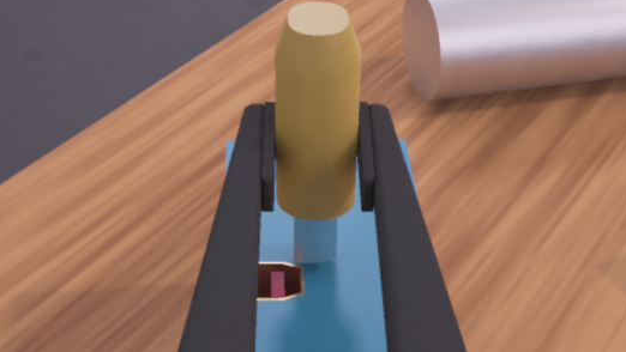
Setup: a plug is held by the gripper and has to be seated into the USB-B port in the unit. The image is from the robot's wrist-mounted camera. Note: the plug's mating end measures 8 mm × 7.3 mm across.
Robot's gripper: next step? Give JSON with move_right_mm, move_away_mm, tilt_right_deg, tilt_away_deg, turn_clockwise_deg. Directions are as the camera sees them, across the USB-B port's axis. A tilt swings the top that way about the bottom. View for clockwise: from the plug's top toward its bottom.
{"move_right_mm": -6.2, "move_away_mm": -6.0, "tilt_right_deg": 1, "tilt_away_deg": 2, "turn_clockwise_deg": -2}
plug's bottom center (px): (314, 247)
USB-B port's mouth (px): (277, 280)
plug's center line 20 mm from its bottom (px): (316, 156)
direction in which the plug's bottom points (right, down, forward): [-0.01, 0.86, 0.51]
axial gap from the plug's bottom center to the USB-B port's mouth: 2 mm
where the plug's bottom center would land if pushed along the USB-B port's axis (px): (314, 257)
